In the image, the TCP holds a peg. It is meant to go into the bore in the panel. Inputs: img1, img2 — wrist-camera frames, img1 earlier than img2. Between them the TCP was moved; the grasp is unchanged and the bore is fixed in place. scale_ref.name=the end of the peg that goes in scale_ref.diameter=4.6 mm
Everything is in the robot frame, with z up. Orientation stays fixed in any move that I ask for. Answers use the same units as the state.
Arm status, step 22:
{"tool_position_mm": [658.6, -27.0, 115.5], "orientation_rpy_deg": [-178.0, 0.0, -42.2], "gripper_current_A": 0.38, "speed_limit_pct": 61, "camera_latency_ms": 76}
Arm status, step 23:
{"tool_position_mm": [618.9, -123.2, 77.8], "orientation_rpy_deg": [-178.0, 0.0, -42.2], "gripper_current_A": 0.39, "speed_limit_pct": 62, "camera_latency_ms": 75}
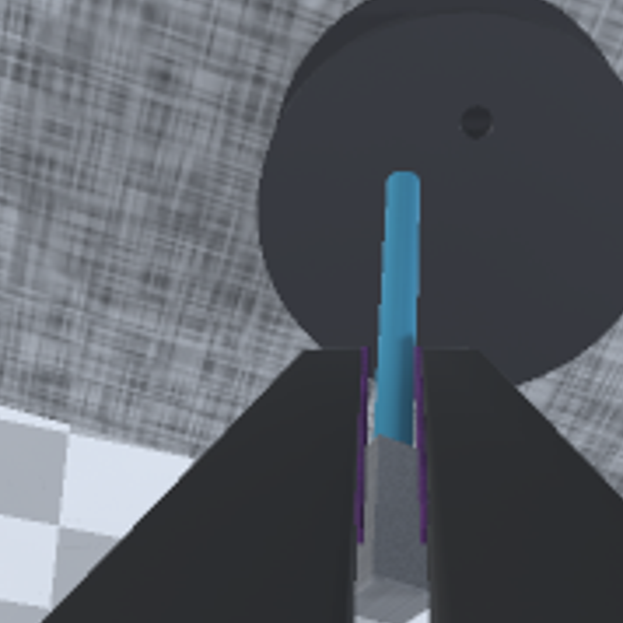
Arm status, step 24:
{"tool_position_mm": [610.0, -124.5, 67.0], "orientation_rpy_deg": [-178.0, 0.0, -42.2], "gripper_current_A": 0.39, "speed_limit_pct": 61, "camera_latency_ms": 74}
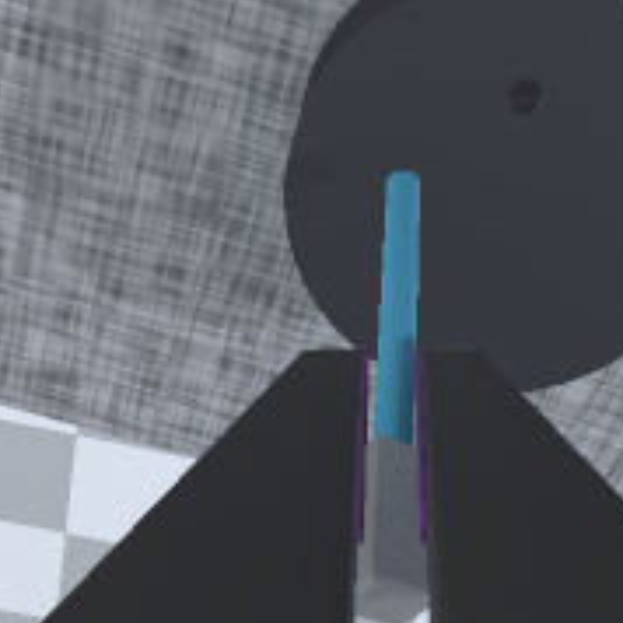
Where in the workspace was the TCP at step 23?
[618.9, -123.2, 77.8]
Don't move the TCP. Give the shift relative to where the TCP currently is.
[0.0, 0.0, 0.0]
